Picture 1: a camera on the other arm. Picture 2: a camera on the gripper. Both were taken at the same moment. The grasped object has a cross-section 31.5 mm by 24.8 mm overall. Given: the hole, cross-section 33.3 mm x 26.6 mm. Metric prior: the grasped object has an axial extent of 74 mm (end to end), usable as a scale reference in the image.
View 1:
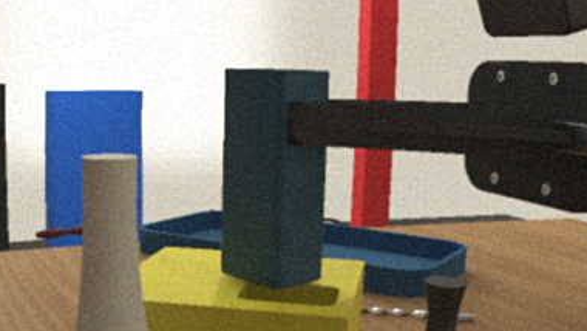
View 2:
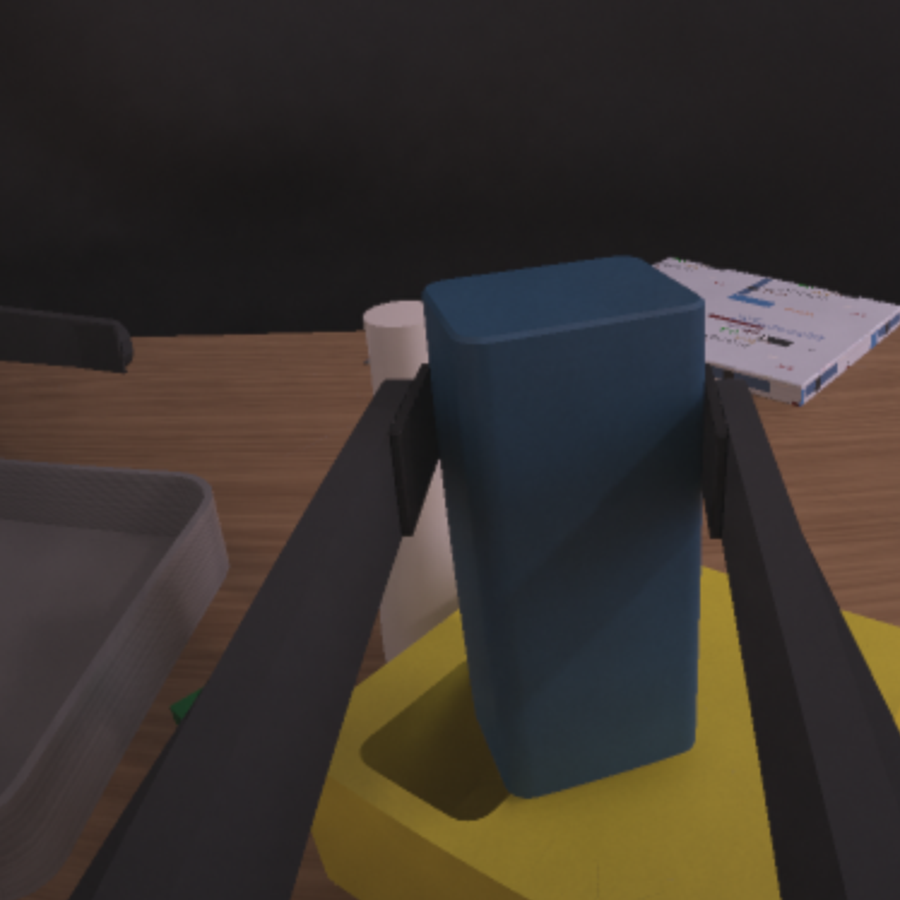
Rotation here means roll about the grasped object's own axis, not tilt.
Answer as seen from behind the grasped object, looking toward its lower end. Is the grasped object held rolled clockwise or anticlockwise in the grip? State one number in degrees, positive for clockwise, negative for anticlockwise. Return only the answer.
-22
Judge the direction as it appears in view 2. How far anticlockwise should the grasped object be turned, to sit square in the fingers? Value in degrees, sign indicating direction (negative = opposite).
-22
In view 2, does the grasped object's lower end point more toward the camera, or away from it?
Away
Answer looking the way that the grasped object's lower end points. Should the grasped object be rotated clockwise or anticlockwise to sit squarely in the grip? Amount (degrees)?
Clockwise, 22°
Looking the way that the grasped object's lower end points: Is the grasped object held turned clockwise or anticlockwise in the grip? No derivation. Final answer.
Anticlockwise
